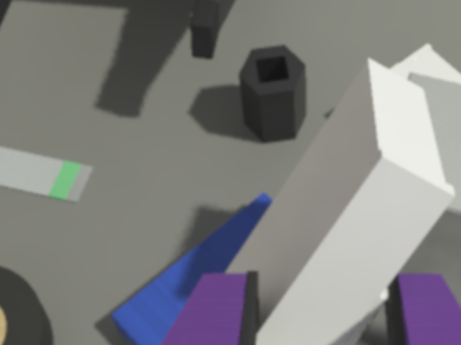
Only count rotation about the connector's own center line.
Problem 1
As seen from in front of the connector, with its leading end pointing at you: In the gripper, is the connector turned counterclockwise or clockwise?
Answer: counterclockwise

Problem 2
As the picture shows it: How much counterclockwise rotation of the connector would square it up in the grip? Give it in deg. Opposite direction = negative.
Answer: 31

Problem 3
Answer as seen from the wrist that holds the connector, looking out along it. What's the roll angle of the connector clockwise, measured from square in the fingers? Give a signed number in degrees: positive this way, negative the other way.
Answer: 31
